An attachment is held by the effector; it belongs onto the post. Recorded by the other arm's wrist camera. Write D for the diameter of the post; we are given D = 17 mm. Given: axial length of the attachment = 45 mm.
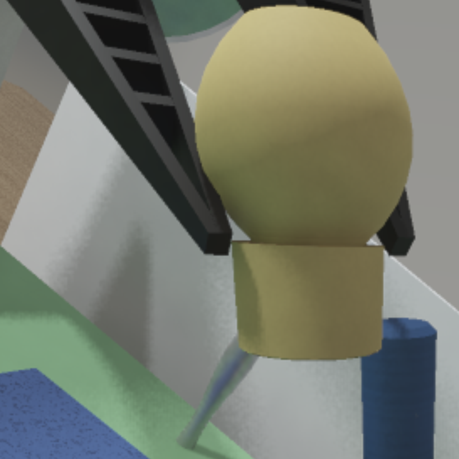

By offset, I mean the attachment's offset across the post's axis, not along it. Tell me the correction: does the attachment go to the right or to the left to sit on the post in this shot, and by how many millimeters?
To the right, 17 millimeters

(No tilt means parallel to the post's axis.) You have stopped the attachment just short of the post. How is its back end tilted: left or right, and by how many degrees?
Right, 2.2°

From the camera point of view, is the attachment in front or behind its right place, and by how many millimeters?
In front, 30 mm

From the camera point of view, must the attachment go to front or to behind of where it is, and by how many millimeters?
To behind, 30 mm
